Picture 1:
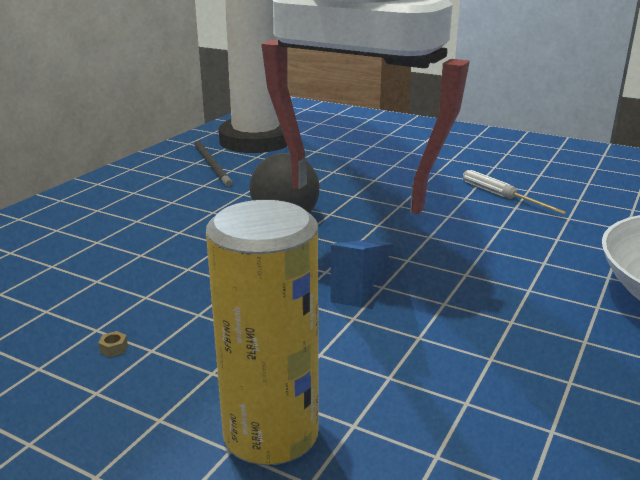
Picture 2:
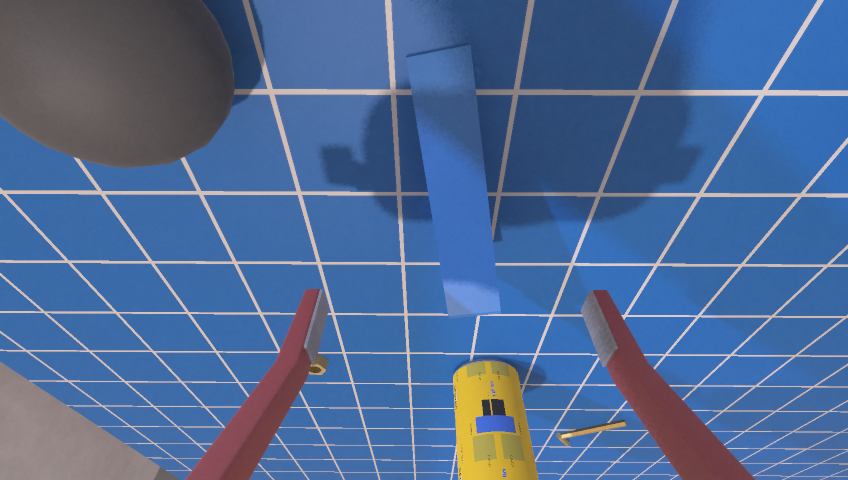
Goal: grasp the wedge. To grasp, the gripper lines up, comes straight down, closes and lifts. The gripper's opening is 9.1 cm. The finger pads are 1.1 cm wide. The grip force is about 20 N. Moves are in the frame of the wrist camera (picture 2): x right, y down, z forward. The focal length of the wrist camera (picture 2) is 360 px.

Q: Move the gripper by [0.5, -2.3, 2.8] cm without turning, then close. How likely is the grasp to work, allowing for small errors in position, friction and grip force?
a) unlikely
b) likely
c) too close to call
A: c
